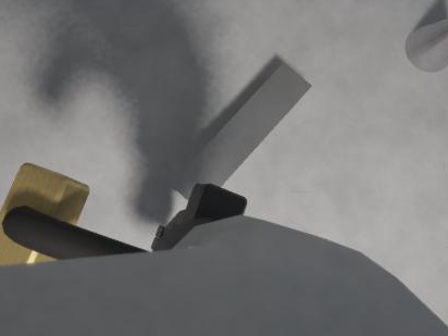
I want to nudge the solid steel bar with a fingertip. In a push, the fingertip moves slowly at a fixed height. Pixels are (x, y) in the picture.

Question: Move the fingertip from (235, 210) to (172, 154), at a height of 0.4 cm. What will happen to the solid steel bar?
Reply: It slides, and turns clockwise by about 40° (seen from above).
